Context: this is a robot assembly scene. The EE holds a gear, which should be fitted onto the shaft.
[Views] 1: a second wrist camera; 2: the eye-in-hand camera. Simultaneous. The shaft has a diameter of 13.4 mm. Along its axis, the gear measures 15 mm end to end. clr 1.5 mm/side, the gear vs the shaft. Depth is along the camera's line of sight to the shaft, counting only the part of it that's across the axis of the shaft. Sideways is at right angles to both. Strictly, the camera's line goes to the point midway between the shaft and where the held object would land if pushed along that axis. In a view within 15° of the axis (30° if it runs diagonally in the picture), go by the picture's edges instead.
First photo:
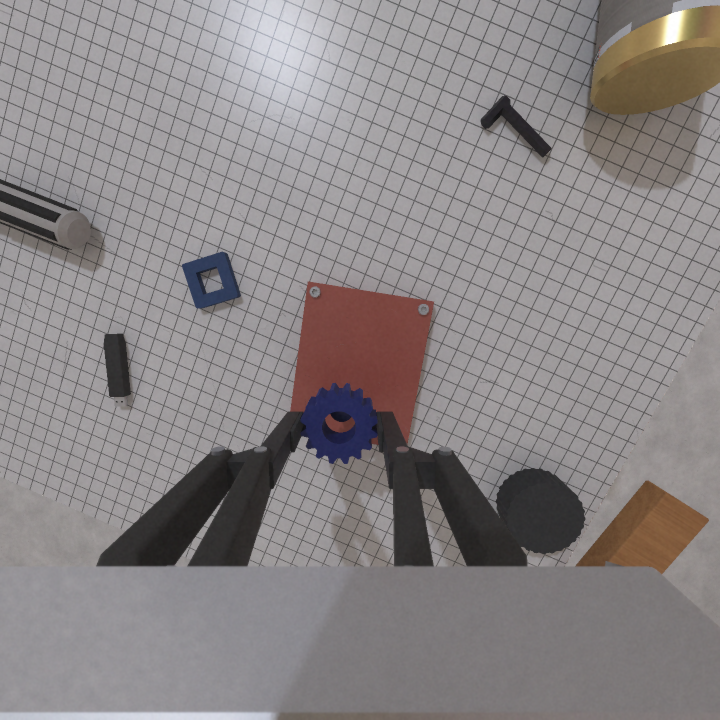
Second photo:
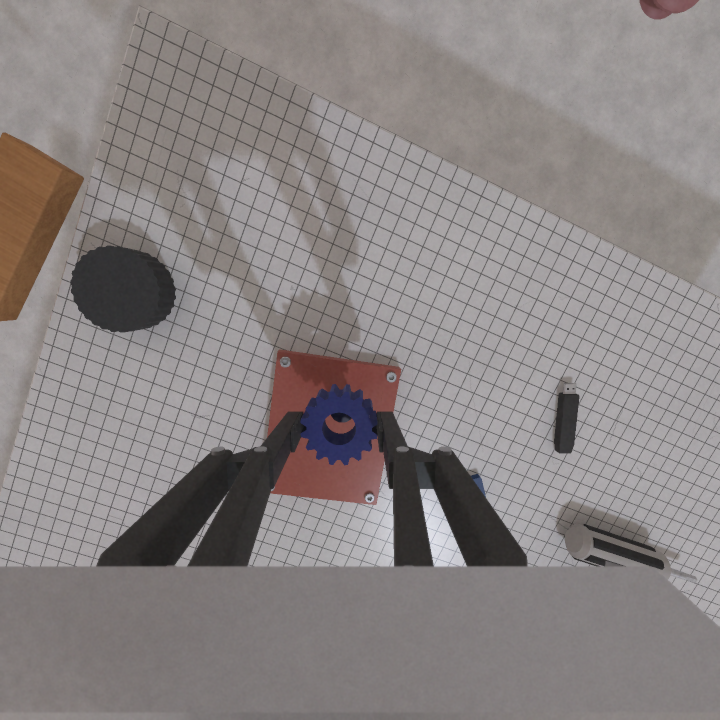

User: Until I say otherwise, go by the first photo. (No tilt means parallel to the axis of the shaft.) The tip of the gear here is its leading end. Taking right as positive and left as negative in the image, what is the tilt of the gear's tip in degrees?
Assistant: -4°

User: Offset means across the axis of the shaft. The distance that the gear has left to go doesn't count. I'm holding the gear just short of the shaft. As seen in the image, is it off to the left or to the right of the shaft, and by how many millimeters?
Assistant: To the right, 1.0 mm

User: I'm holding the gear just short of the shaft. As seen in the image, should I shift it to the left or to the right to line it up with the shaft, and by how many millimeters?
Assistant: To the left, 1.0 mm
